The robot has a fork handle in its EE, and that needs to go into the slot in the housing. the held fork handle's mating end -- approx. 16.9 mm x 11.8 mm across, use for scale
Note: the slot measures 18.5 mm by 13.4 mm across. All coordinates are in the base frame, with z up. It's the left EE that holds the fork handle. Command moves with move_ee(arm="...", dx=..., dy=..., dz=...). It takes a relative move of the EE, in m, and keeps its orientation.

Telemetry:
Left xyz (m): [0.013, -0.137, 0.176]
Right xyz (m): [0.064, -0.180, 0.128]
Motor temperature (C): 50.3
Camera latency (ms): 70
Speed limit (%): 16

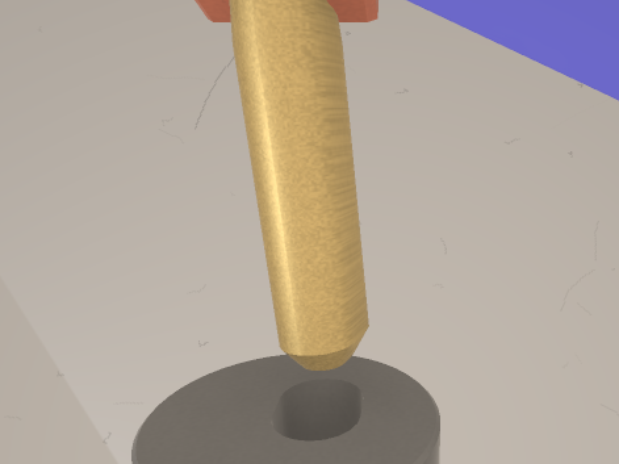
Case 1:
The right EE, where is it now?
[0.064, -0.180, 0.128]

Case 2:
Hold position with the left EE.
move_ee(arm="left", dx=0.000, dy=0.000, dz=0.000)
